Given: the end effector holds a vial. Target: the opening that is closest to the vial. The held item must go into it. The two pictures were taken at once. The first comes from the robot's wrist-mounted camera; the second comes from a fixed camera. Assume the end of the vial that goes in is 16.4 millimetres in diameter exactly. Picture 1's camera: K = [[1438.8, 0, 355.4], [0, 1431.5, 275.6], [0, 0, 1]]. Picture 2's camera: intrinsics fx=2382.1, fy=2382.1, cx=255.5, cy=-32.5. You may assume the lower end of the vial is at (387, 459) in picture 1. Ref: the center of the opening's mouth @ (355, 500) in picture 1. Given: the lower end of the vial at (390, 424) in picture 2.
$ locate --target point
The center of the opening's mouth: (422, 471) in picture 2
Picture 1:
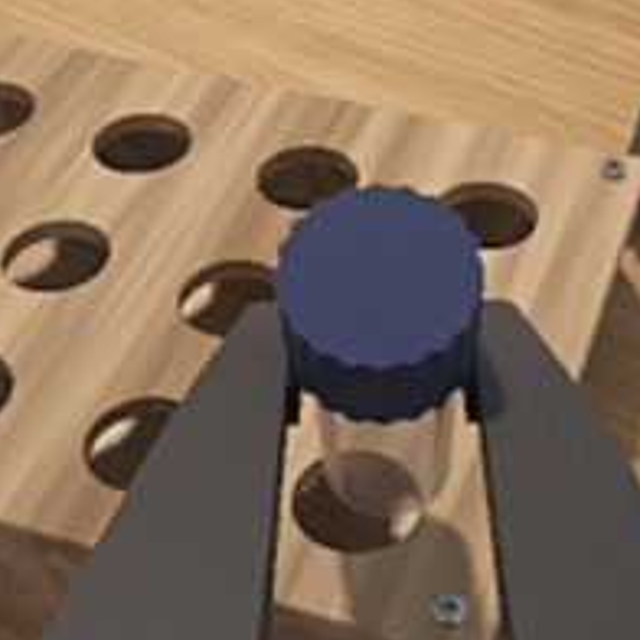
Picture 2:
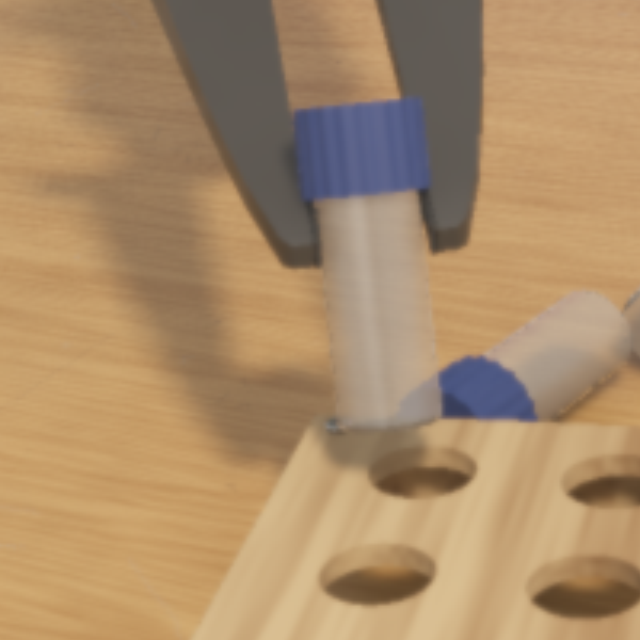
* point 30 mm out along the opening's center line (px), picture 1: (349, 341)

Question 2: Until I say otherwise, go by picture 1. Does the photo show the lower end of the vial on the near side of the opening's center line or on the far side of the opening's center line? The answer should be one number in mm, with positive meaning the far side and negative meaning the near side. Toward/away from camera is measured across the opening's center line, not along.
-0.3
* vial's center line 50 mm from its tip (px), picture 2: (357, 105)

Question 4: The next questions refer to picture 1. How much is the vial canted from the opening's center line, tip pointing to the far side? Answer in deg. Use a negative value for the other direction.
+19

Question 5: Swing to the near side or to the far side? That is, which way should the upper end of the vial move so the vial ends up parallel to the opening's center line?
far side

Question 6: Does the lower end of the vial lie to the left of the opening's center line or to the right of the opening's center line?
right

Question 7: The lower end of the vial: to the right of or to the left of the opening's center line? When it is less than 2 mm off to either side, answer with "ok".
right
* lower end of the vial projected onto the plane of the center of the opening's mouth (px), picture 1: (388, 501)
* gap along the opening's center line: 8.6 mm
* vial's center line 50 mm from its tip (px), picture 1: (379, 274)
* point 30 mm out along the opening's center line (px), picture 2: (406, 296)
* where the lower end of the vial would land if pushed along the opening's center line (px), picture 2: (395, 474)
